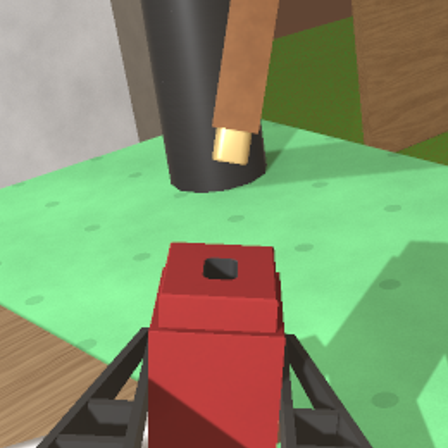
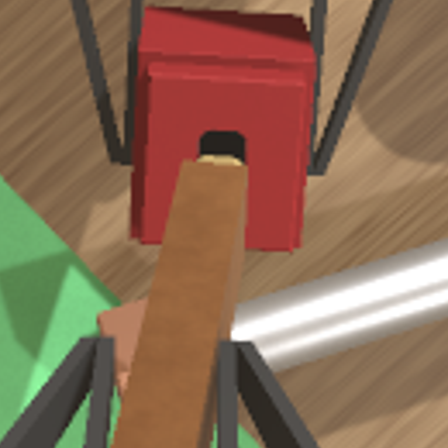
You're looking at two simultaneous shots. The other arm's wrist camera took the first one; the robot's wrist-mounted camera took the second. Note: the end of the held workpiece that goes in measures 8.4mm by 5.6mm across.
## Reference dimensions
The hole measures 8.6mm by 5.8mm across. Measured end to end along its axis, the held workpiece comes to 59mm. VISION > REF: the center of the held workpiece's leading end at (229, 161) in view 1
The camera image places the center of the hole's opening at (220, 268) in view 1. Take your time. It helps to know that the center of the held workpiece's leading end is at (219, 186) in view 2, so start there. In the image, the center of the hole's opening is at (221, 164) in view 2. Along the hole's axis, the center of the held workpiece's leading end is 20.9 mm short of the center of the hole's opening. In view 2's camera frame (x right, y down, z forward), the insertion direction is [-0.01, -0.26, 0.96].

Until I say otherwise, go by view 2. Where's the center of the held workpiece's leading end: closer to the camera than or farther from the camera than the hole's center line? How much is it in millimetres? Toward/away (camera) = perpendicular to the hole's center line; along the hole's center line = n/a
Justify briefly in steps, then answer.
View 2: leading end at (219, 186), hole at (221, 164)
View 1: leading end at (229, 161), hole at (220, 268)
Let g be the gap along the axis, d the offset away from view 2's camera, and s the offset to the right in view 2
s ≈ -0.4 mm
In view 2 it looks 2.4 mm out along the axis: 0.29 g + 0.96 d = 2.4
In view 1 it looks 17.3 mm out along the axis: 0.91 g + 0.42 d - 0.04 s = 17.3
Solving: g = 20.7 mm, d = -3.8 mm
Answer: Closer, 3.8 mm

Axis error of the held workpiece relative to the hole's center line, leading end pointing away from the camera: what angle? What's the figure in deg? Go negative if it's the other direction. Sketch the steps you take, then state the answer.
Leading end at (219, 186)
30 mm back along its center line: (184, 352)
If it were straight, that would be at (222, 281)
The difference has a component of 74.7 px farther from the camera
At about 9.76 px/mm, that's 74.7 / 9.76 = 7.7 mm
Its rear end leans asin(7.7 / 30) = 15° that way, so its leading end points closer to the camera
Answer: -15

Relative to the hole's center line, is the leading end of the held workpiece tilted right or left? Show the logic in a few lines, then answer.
Leading end at (219, 186)
30 mm back along its center line: (184, 352)
If it were straight, that would be at (222, 281)
The difference has a component of 40.8 px left
At about 10.45 px/mm, that's 40.8 / 10.45 = 3.9 mm
Its rear end leans asin(3.9 / 30) = 7° that way, so its leading end points right
Answer: Right
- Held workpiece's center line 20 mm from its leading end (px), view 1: (248, 35)
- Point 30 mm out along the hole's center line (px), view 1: (227, 99)
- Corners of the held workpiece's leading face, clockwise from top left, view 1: (213, 158), (244, 162), (246, 165), (213, 160)
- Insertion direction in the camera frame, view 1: [-0.04, 0.91, 0.40]
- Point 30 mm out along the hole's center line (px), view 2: (224, 245)
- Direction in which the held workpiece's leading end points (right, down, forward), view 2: [0.11, -0.50, 0.86]
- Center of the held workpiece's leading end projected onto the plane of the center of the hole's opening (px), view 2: (217, 136)
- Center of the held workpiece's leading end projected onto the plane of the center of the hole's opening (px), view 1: (224, 277)
